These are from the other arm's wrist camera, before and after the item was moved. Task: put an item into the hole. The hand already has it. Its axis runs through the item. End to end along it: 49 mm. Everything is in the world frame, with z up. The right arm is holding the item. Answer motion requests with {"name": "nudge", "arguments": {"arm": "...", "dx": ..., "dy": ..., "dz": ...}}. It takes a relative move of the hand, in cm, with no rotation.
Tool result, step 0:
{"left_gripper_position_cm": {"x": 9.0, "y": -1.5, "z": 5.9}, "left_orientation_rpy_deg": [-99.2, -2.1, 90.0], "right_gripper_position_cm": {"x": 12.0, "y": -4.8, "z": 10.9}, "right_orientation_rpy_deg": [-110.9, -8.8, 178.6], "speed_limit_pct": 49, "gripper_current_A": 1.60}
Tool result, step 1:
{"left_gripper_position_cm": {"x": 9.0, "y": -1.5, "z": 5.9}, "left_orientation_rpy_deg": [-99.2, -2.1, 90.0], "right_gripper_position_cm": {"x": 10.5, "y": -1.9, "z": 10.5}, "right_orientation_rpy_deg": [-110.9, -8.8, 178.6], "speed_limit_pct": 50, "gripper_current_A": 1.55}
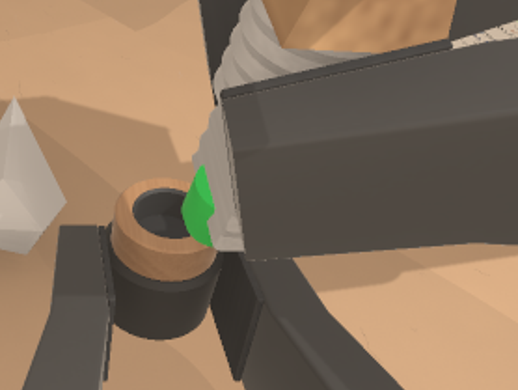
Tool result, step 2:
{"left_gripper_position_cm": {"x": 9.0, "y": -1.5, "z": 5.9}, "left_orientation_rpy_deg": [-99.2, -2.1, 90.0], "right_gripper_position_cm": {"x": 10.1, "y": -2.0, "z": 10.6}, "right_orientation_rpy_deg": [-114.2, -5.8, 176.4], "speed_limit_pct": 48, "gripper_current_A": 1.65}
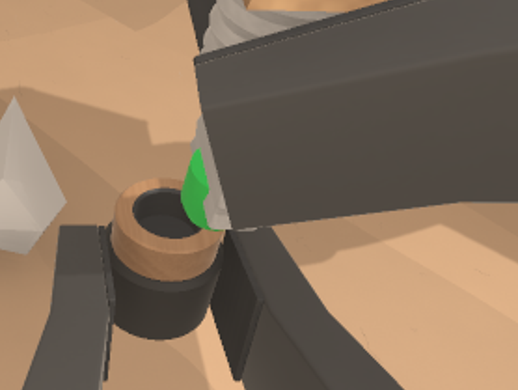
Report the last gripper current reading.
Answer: 1.65 A

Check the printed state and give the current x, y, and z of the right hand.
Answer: {"x": 10.1, "y": -2.0, "z": 10.6}

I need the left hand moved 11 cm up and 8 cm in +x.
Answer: {"name": "nudge", "arguments": {"arm": "left", "dx": 8.0, "dy": 0.0, "dz": 11.0}}

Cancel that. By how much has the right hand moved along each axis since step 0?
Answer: {"x": -1.9, "y": 2.8, "z": -0.3}
